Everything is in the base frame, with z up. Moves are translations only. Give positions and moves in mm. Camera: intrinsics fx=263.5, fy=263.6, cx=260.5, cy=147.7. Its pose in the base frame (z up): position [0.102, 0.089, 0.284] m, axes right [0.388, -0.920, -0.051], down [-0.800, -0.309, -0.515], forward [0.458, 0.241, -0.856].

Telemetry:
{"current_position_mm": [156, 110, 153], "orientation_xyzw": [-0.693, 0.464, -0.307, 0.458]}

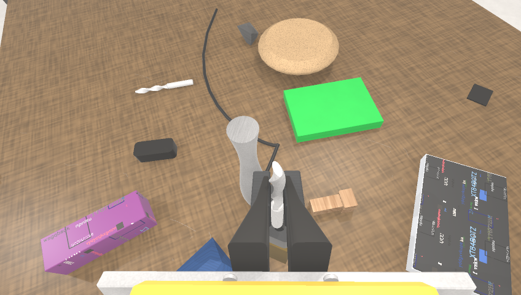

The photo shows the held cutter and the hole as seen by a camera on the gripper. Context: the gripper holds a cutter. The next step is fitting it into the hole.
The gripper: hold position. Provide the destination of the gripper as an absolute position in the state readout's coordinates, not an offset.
[156, 110, 153]
